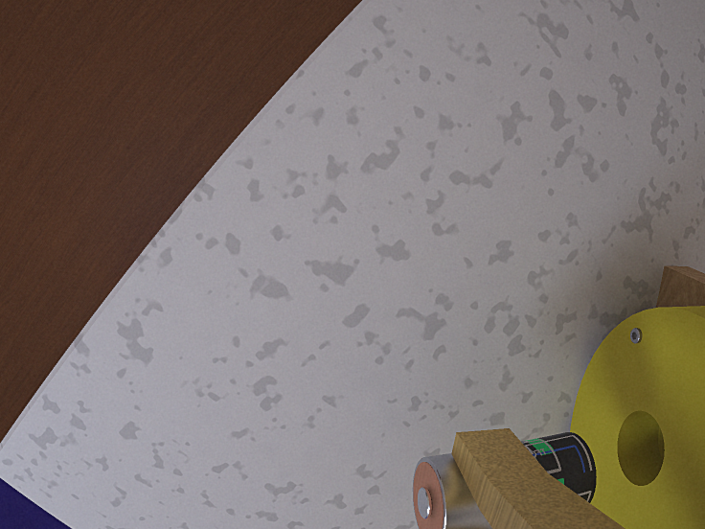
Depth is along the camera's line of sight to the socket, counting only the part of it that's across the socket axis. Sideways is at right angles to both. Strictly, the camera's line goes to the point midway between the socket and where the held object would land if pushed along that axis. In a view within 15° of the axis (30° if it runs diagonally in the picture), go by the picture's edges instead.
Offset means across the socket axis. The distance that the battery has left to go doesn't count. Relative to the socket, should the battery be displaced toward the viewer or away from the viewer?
Away from the viewer
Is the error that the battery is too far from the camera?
No
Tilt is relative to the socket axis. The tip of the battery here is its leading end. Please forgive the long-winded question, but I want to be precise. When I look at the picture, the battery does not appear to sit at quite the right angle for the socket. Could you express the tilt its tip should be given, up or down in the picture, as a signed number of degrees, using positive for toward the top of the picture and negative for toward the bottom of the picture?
-4°
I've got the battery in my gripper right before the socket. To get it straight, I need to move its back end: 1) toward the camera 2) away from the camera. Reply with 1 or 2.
2
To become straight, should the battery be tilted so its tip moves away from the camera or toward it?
It should be tilted so its tip moves toward the camera.
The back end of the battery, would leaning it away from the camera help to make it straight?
Yes
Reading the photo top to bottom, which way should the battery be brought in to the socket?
Toward the top
